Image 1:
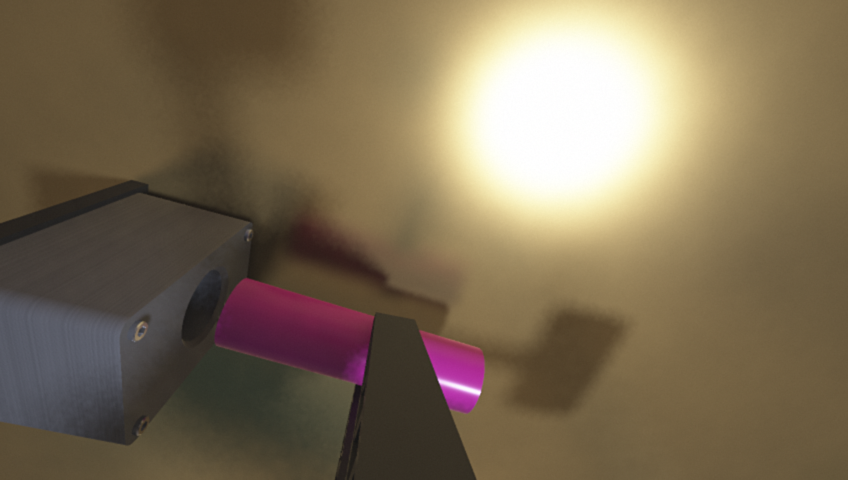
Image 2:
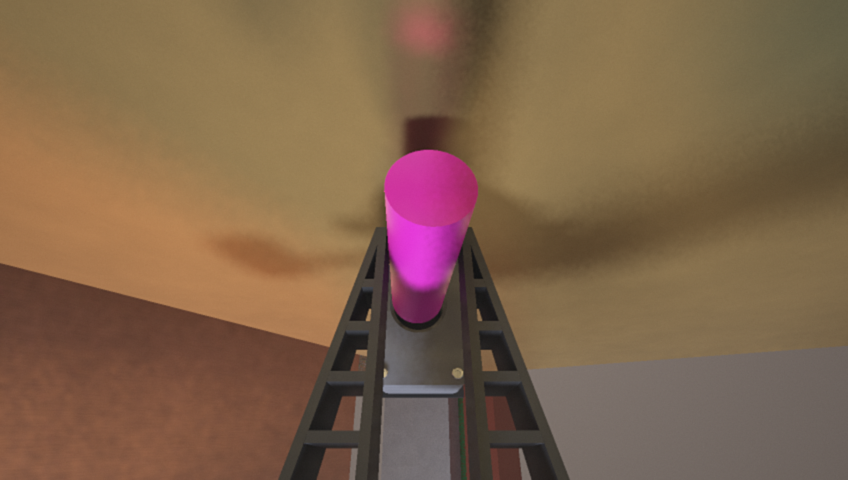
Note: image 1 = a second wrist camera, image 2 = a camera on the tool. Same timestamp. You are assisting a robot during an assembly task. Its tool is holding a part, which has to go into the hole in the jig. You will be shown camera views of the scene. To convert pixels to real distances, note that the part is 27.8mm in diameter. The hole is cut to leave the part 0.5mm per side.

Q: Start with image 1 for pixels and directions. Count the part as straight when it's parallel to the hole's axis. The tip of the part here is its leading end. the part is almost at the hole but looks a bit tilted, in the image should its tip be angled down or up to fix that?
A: its tip should be angled down.
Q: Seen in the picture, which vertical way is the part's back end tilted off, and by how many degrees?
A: Down, 3°
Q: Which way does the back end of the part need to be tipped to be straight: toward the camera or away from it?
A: The back end needs to be tipped toward the camera.
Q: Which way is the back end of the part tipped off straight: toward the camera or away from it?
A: The back end is tipped away from the camera.
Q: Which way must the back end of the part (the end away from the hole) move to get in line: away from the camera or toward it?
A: Toward it
